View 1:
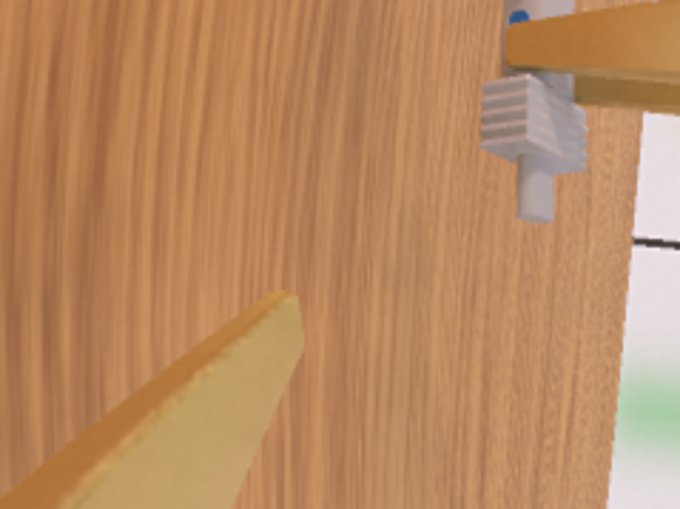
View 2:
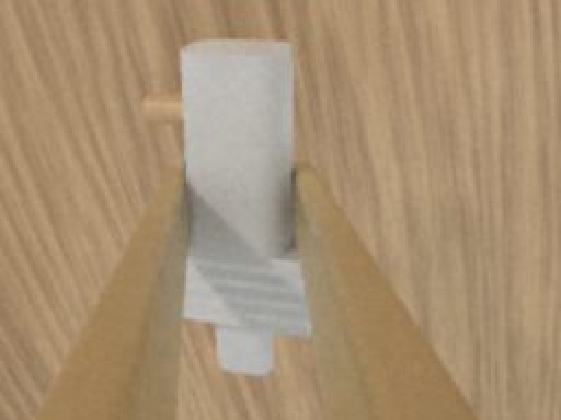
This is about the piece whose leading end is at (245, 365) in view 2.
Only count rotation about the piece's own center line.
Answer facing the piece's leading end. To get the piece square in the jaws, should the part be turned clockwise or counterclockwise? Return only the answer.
clockwise

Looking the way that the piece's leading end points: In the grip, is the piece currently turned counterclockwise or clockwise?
clockwise

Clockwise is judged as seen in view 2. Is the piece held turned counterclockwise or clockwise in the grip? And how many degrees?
18.8° clockwise
